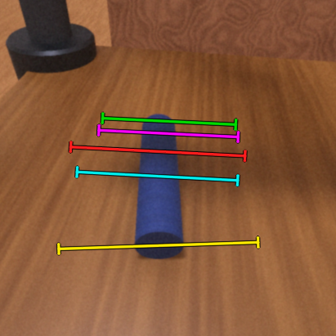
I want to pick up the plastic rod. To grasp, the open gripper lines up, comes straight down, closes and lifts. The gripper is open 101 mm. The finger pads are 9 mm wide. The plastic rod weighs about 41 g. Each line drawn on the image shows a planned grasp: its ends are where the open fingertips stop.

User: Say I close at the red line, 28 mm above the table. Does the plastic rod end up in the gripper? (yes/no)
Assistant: no
